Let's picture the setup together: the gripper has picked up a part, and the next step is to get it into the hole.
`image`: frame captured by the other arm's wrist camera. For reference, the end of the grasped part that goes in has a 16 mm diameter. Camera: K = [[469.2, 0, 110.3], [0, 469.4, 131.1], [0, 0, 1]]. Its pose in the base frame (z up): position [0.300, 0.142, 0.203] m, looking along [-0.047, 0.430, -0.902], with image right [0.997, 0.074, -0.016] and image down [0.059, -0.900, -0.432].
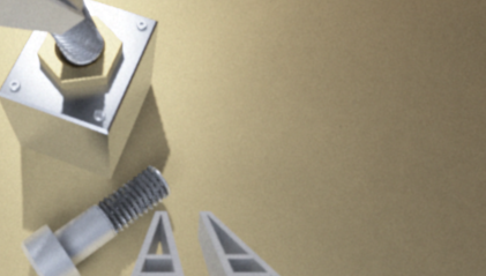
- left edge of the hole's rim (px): (57, 49)
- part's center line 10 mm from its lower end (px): (76, 33)
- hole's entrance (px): (79, 46)
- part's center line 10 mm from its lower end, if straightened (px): (81, 29)
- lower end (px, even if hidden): (83, 45)
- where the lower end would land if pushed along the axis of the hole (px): (83, 48)

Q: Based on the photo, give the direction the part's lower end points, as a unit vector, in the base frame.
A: [0.17, 0.19, -0.97]

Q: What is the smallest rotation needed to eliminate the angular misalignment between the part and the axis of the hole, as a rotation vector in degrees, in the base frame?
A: [-11, 10, 0]
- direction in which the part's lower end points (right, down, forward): [0.20, 0.26, 0.94]

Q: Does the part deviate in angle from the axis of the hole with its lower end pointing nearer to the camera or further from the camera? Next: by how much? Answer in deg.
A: further, 9°

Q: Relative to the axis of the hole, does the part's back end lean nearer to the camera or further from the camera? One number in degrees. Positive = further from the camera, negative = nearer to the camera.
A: -9
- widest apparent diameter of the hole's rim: 45 px
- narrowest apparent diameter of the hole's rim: 36 px

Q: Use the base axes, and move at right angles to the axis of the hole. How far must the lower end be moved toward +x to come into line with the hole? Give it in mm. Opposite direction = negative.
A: -2

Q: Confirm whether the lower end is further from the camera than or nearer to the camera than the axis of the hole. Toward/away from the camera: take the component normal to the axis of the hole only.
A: nearer

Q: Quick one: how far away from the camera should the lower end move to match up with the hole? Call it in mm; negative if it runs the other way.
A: 1

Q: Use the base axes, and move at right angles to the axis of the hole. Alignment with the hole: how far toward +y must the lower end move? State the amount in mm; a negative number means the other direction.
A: 1
